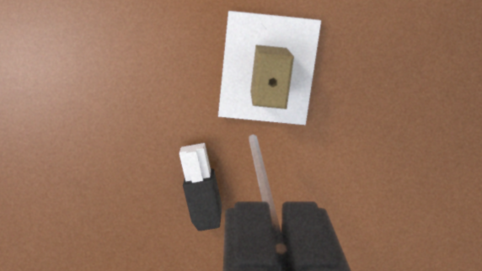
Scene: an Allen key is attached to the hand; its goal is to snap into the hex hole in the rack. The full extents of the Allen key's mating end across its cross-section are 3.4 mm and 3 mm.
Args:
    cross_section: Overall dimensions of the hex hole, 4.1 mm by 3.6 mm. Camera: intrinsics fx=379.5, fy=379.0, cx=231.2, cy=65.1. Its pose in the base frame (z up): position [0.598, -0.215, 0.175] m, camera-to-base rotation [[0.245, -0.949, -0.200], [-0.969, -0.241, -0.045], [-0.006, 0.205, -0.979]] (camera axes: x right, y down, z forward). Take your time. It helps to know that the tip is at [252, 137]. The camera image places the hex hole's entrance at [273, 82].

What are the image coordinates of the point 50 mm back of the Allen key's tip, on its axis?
[274, 230]
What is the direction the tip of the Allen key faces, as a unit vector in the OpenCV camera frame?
[-0.07, -0.34, 0.94]
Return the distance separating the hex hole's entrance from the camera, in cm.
15.2 cm
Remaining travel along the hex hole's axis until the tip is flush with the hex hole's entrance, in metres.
0.0028 m
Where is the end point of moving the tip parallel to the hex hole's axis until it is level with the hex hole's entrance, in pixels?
[252, 135]
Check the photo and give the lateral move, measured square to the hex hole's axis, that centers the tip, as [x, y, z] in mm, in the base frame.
[23.6, -2.3, 0.0]
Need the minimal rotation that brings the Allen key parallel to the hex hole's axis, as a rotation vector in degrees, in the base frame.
[-6, 7, 0]
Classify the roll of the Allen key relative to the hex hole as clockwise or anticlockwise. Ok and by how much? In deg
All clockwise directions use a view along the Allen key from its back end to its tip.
Unclear from this view: probably between 5° clockwise and 24° anticlockwise. I'd look again from closer, or from another side.
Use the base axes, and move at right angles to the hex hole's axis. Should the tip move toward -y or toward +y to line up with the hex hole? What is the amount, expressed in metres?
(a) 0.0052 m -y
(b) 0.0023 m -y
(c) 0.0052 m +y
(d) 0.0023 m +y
b
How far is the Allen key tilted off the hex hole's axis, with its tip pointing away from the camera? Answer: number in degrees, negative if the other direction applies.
-9
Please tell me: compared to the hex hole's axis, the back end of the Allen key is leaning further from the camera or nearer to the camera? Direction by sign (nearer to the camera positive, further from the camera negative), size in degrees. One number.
-9
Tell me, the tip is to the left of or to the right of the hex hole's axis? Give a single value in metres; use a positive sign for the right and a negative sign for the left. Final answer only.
-0.0129
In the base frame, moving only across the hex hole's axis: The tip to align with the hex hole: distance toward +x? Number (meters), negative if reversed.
+0.0236
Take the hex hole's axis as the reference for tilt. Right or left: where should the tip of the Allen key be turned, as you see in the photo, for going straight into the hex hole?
right
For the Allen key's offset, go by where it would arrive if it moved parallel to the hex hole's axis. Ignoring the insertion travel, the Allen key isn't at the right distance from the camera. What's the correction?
Bring it closer to the camera.
